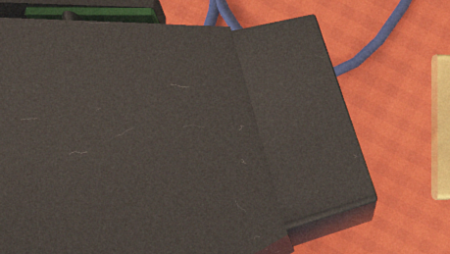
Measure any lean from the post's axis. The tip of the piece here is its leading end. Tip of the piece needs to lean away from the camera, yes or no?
No
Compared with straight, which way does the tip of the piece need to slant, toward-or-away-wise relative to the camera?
Toward the camera
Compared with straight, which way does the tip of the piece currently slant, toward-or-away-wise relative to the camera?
Away from the camera
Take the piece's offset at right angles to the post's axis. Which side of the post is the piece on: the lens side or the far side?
the far side
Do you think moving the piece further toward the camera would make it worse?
No
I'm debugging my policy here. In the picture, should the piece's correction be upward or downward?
Downward
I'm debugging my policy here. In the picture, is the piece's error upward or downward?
Upward
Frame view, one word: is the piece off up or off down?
up
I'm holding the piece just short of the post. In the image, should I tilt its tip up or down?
Down
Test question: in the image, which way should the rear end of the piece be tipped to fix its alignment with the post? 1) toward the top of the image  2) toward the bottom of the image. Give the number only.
1
